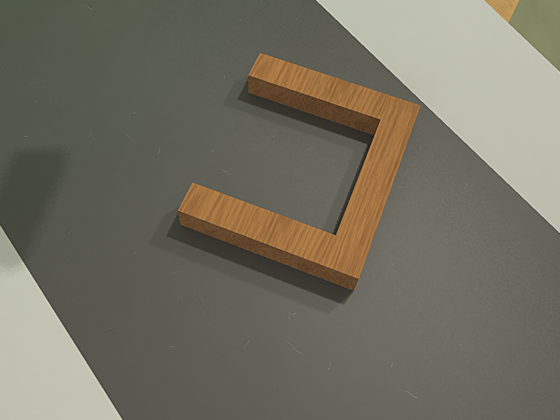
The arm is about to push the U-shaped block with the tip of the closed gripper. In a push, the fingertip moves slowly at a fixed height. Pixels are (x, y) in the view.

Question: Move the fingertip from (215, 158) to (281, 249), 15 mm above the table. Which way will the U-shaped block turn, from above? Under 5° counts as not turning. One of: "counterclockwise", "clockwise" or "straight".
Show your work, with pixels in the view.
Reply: In the view, it goes mostly down.
The center of mass is at (323, 170).
The push's line passes left of the center of mass.
Pushing down, left of the center of mass, turns it counterclockwise.
Answer: counterclockwise
